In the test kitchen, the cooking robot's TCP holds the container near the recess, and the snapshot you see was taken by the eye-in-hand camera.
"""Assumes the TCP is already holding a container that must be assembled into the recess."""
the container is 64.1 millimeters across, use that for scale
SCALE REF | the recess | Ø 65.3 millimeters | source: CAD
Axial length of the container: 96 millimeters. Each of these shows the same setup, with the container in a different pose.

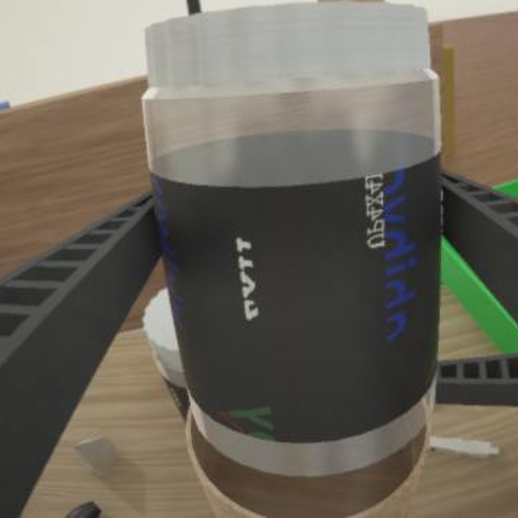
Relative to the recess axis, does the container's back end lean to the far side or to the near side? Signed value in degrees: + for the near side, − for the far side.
-15
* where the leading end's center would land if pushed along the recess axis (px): (314, 412)

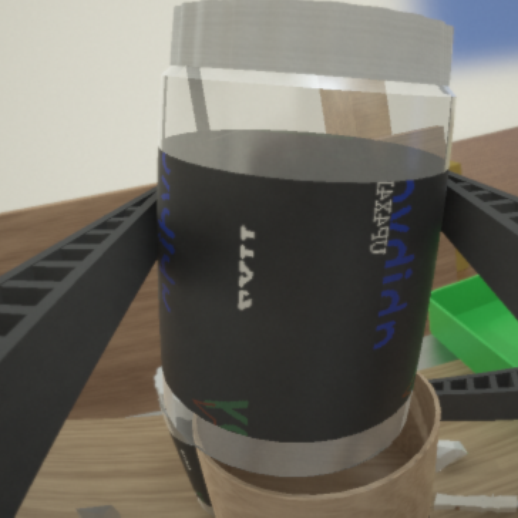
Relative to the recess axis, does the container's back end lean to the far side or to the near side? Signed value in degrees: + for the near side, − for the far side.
0
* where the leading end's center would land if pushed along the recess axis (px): (288, 413)

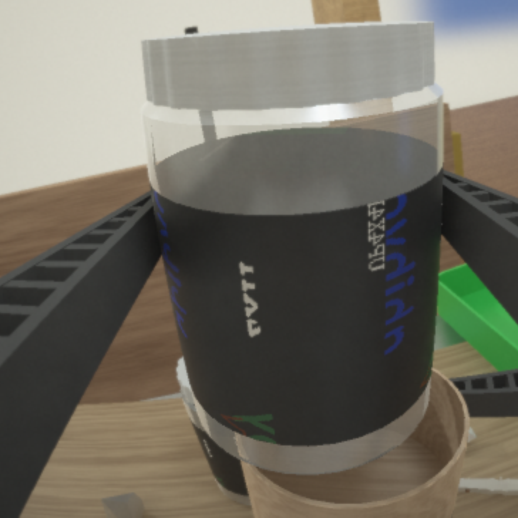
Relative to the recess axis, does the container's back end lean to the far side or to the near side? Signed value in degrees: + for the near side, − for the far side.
1
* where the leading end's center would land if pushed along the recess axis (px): (314, 419)

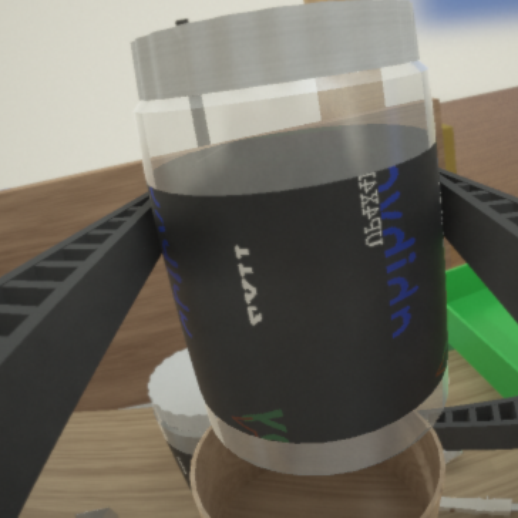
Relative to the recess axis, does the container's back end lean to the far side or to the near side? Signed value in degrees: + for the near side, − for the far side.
-4
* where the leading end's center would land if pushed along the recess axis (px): (329, 428)

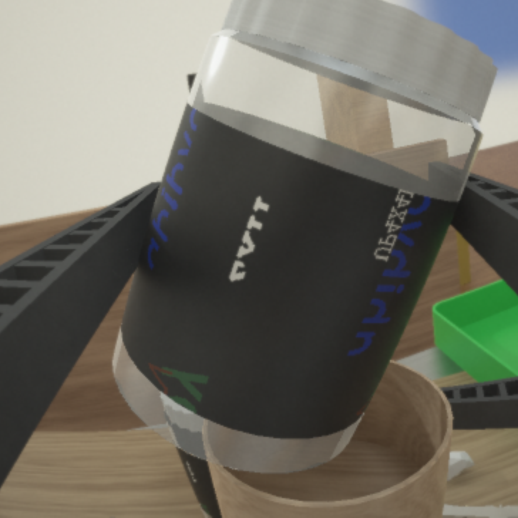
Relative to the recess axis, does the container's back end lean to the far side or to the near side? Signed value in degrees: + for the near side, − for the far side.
0
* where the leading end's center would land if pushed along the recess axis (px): (240, 425)

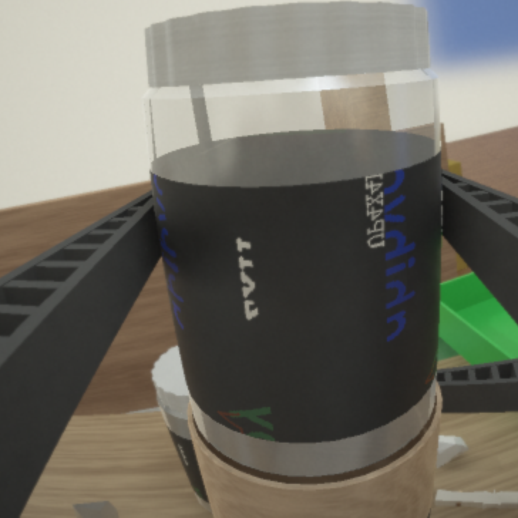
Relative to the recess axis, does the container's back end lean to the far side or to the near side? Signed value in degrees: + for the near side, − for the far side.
0
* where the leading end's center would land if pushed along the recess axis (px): (313, 396)

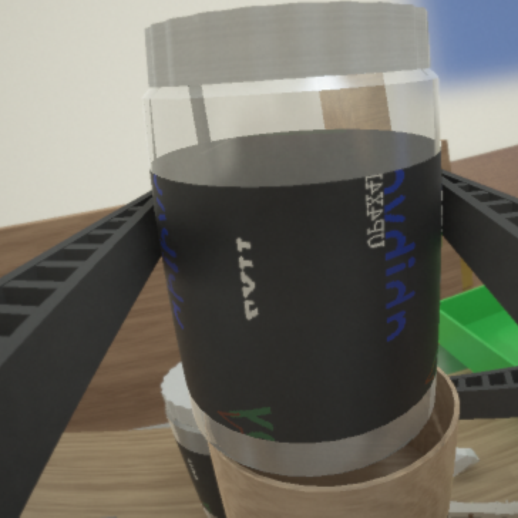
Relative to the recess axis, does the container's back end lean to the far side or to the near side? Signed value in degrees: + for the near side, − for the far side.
2
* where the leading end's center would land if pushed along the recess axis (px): (314, 400)

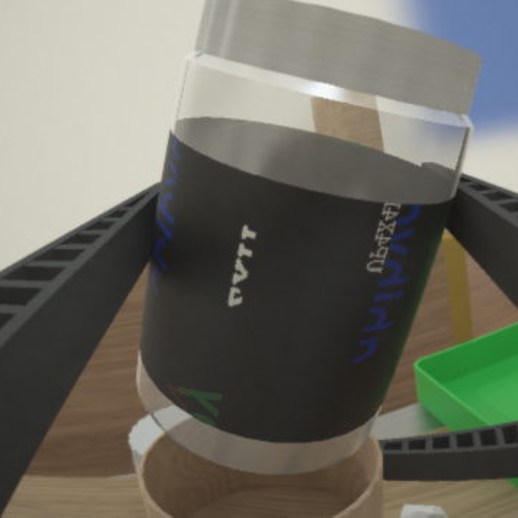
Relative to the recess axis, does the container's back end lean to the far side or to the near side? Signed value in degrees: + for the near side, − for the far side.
12
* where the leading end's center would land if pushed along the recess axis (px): (264, 451)
